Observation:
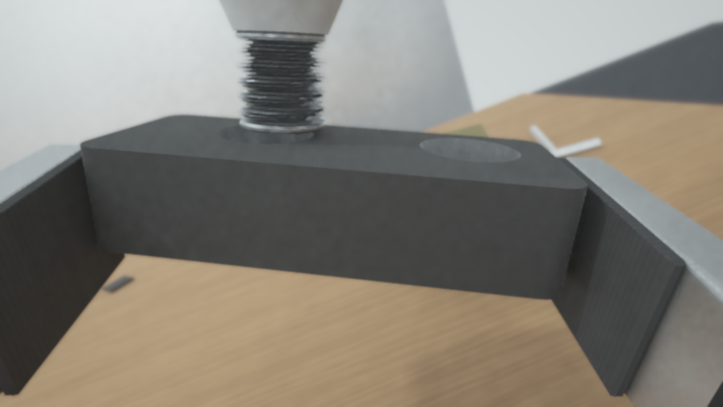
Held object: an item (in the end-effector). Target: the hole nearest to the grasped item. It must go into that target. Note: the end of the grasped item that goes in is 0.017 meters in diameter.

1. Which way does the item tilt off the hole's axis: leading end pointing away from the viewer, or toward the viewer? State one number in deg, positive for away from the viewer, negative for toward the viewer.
-1
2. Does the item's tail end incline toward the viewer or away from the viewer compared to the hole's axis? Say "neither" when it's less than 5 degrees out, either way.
neither
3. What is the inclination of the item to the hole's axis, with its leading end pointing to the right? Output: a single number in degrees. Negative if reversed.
0
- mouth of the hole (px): (266, 132)
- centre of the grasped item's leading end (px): (283, 126)
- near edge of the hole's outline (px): (265, 144)
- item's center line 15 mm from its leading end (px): (281, 44)
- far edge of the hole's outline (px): (267, 123)
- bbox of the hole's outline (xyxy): [217, 123, 313, 143]
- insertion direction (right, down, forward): [-0.05, 0.93, 0.36]
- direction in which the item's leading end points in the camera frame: [-0.04, 0.94, 0.34]
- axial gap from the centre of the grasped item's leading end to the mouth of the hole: 1.4 mm
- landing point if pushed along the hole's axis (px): (283, 133)
